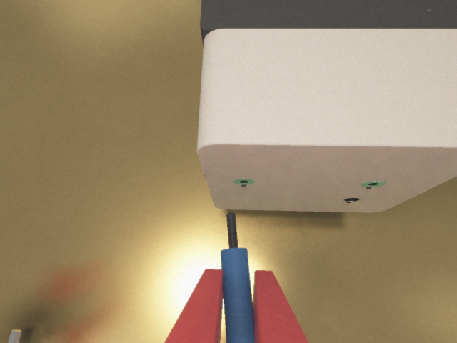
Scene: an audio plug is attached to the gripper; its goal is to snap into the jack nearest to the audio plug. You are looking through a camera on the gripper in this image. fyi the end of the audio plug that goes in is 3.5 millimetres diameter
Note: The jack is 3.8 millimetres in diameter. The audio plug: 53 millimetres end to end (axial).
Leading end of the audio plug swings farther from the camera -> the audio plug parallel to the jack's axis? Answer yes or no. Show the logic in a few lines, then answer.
If it were straight, the audio plug would be seen about 79° from end-on
It's seen about 75° from end-on
Its tail end leans 79 - 75 = 4° closer to the camera, so its leading end points farther from the camera
Answer: no

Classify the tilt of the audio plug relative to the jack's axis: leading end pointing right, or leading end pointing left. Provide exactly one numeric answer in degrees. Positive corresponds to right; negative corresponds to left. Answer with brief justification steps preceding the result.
Leading end at (230, 213)
30 mm back along its center line: (237, 295)
If it were straight, that would be at (228, 296)
The difference has a component of 9.0 px right
At about 2.81 px/mm, that's 9.0 / 2.81 = 3.2 mm
Its tail end leans asin(3.2 / 30) = 6° that way, so its leading end points left
Answer: -6

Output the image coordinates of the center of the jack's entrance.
(244, 181)

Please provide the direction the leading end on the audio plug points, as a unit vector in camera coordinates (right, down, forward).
[-0.08, -0.92, 0.37]

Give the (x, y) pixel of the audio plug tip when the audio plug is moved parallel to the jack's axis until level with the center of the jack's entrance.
(231, 180)
